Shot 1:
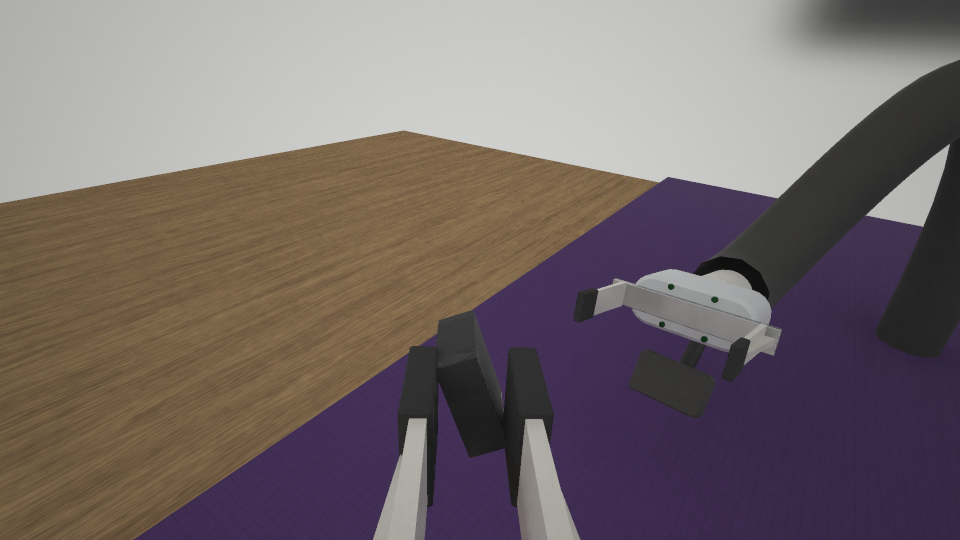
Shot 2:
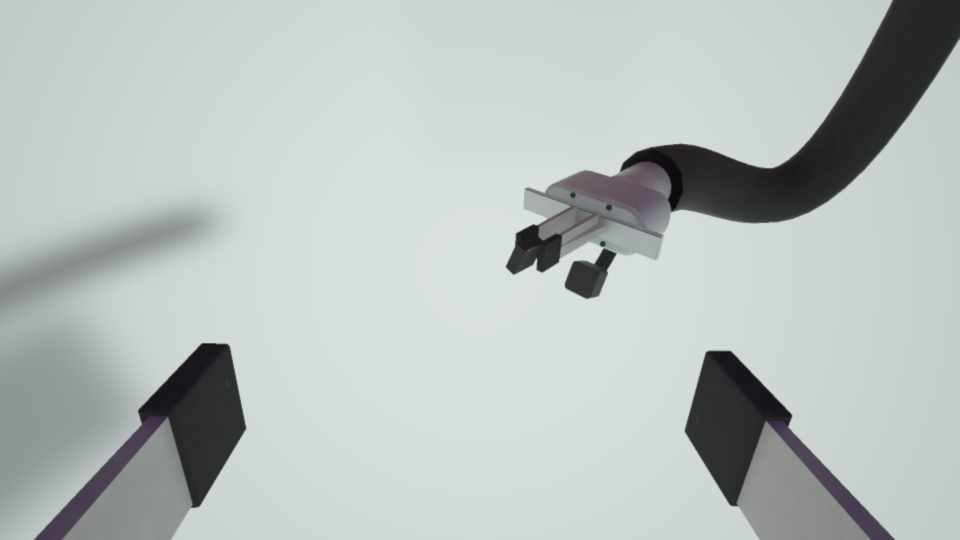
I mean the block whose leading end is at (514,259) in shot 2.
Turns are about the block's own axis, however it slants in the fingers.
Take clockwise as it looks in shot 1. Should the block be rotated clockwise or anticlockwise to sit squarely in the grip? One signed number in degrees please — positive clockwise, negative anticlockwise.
20
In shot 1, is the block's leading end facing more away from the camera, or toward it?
Away
